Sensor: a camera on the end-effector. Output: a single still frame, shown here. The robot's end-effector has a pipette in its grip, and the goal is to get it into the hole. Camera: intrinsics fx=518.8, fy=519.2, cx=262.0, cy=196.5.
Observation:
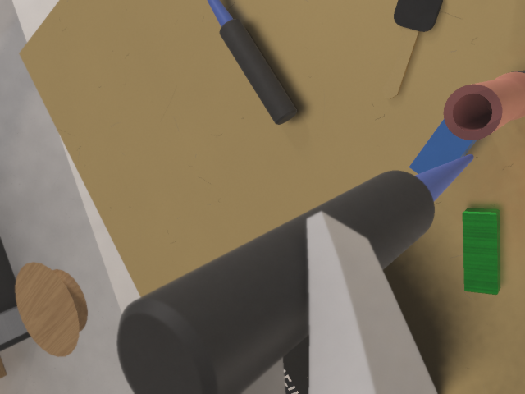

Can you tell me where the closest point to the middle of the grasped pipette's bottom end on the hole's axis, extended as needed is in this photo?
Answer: (471, 113)
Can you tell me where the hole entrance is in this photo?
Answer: (472, 112)
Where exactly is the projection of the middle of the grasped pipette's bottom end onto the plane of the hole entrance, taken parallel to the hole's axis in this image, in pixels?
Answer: (471, 156)
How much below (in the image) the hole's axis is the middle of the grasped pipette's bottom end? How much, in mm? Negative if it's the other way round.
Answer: 11
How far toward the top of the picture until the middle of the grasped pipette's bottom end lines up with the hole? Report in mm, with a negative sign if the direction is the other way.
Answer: 11
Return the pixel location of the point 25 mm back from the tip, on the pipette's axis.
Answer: (438, 178)
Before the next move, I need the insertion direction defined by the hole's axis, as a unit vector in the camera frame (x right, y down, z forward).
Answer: [0.53, -0.22, 0.82]
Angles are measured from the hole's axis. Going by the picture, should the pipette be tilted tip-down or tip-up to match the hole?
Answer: tip-down
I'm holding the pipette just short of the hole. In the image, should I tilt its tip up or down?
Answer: Down
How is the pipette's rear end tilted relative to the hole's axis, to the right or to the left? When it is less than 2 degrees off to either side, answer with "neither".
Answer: left
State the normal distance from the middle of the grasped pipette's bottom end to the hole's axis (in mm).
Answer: 11
